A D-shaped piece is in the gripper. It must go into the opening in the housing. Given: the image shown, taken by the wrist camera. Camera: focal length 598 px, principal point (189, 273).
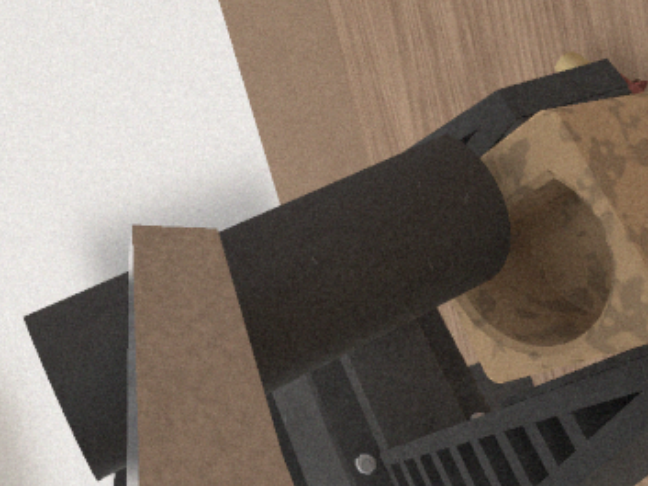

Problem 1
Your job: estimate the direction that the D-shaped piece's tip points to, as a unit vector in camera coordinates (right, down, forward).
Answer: [0.89, -0.40, 0.23]
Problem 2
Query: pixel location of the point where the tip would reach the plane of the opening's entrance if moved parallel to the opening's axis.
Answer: (457, 205)
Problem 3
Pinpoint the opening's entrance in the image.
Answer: (515, 260)
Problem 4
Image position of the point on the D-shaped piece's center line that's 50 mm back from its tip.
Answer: (90, 373)
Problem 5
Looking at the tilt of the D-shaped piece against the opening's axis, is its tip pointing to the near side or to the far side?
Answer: Near side
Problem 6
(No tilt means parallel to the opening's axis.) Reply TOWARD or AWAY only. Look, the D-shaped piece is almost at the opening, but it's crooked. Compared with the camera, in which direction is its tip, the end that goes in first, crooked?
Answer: TOWARD
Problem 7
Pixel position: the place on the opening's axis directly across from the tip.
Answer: (498, 265)
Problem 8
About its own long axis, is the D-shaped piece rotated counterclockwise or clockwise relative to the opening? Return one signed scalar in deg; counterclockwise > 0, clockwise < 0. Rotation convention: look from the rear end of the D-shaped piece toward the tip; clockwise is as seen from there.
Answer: 4
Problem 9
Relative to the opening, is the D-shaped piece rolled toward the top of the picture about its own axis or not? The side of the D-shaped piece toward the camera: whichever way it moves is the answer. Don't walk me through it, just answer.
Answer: Yes
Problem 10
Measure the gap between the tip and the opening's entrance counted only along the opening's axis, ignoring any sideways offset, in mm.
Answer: 3 mm
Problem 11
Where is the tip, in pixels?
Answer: (441, 209)
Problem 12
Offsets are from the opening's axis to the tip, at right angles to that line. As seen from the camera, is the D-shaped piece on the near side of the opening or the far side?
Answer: far
